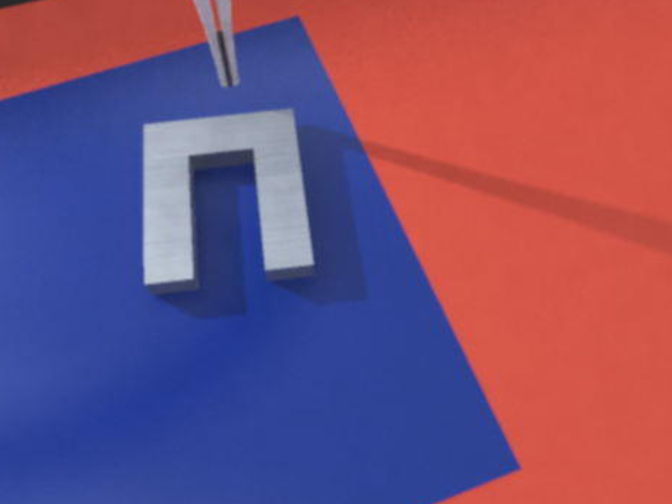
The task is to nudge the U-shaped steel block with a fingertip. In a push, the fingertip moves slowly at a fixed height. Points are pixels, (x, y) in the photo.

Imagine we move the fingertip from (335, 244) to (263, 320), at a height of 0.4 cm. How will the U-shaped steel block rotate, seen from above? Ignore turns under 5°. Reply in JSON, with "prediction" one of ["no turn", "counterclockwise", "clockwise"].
{"prediction": "clockwise"}
